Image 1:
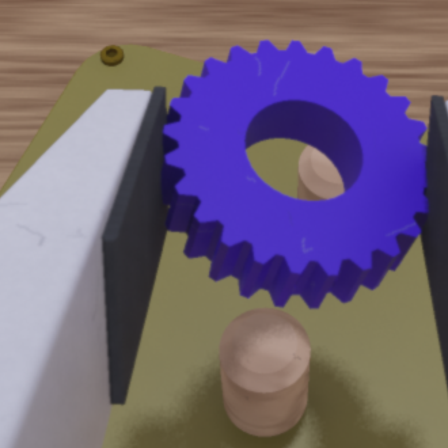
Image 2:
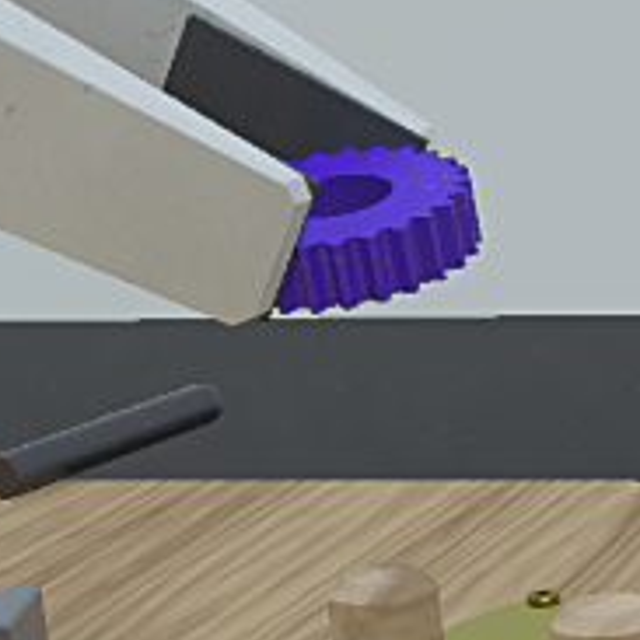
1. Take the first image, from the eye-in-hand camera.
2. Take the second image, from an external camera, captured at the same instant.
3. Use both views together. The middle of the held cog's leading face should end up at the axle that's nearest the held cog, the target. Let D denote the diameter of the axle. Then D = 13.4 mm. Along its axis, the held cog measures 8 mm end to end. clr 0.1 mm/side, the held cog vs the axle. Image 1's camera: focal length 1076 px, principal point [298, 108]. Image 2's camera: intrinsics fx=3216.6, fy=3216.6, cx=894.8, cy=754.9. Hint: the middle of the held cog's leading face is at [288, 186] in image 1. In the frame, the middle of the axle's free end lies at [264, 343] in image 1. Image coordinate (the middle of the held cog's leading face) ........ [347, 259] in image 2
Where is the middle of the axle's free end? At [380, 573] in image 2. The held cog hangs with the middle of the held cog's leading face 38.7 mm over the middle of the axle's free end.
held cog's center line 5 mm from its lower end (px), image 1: [298, 162]
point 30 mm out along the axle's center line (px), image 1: [263, 235]
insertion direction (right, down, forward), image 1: [-0.02, 0.61, 0.79]
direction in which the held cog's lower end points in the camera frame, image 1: [-0.24, 0.59, 0.77]
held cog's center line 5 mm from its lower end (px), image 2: [339, 219]
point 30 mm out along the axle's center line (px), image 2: [354, 328]
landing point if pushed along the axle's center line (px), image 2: [382, 580]
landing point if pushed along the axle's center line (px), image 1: [285, 334]
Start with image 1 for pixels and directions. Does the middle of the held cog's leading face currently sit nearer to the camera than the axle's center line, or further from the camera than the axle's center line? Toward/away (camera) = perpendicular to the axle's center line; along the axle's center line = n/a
further
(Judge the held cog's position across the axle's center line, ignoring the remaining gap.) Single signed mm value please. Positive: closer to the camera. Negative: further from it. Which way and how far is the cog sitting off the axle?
-1
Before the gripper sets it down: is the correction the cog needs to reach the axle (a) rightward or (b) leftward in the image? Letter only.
b
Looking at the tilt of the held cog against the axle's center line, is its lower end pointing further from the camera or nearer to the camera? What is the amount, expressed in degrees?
0.5° further
